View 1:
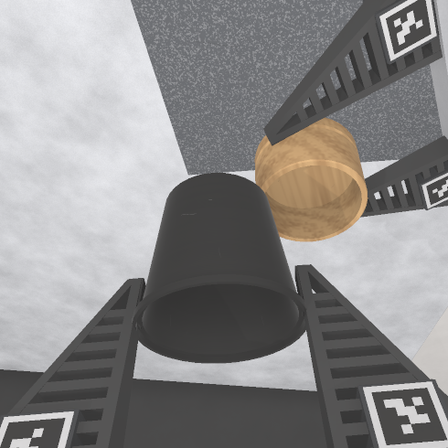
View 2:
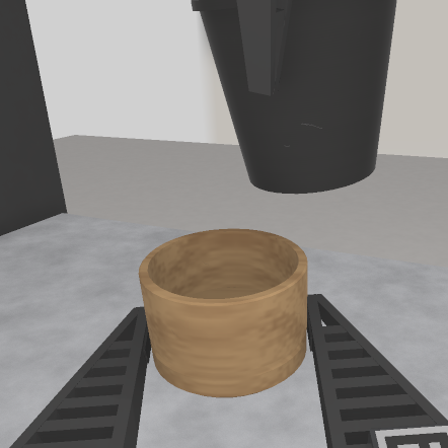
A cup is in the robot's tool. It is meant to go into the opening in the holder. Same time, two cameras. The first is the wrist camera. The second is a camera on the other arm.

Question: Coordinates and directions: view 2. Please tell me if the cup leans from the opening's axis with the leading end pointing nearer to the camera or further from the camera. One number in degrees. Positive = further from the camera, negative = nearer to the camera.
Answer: 1.1

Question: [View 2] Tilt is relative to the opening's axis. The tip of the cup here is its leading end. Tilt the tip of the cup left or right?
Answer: Left

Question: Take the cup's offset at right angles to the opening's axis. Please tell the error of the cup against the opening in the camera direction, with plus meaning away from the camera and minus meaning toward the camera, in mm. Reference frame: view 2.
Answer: +25.8 mm
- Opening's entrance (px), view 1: (311, 205)
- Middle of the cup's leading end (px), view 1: (217, 210)
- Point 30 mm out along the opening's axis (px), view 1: (320, 270)
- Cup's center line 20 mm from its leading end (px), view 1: (219, 261)
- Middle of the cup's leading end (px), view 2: (311, 170)
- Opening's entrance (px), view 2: (223, 261)
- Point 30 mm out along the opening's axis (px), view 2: (213, 132)
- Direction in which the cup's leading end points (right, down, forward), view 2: [0.13, 0.84, 0.53]
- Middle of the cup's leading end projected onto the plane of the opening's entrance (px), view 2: (310, 217)
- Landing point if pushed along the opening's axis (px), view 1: (218, 182)
